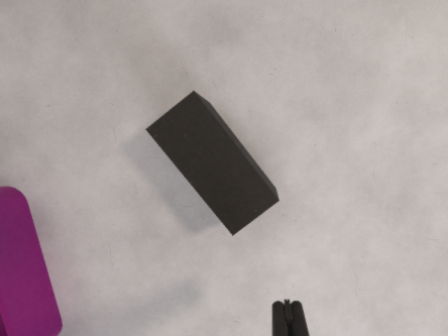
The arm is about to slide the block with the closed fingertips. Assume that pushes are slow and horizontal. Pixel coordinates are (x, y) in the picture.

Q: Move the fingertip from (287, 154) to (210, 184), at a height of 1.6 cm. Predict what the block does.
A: It slides, and turns clockwise by about 55° (seen from above).
